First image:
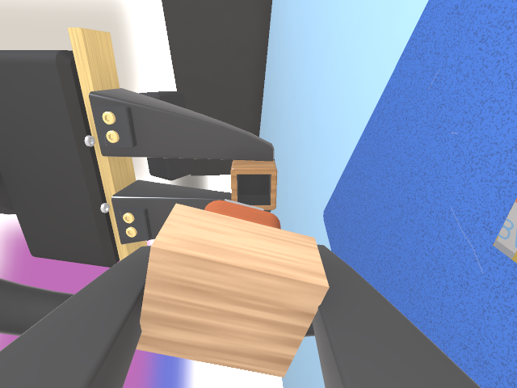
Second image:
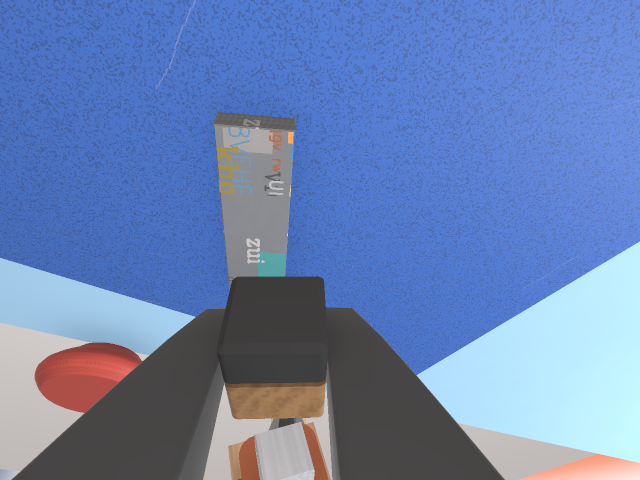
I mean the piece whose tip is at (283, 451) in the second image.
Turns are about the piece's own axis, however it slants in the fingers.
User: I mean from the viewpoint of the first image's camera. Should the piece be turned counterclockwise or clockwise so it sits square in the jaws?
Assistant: Counterclockwise

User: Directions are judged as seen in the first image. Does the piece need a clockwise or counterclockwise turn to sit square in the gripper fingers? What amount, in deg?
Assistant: Counterclockwise, 15°
